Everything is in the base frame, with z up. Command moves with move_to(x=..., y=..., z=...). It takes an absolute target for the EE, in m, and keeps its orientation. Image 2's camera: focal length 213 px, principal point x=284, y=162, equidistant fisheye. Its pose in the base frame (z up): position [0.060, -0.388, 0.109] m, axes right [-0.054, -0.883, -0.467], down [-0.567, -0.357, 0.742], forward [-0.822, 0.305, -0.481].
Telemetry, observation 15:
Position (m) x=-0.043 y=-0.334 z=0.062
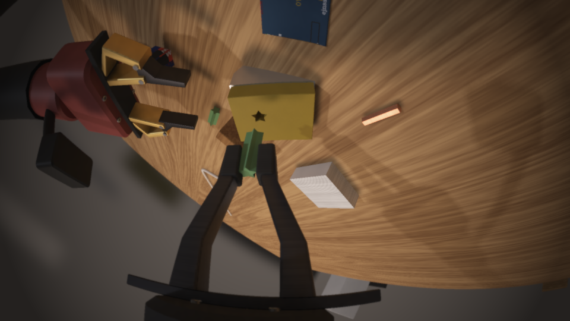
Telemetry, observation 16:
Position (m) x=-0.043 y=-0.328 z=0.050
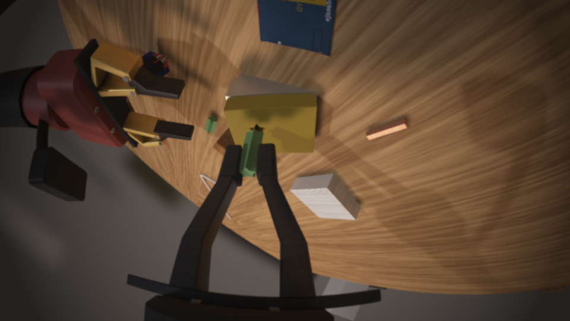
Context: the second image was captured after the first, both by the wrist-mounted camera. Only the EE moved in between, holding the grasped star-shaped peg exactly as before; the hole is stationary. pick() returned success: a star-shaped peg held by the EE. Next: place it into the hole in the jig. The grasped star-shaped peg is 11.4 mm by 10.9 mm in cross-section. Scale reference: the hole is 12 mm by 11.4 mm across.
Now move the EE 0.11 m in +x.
move_to(x=0.067, y=-0.328, z=0.050)
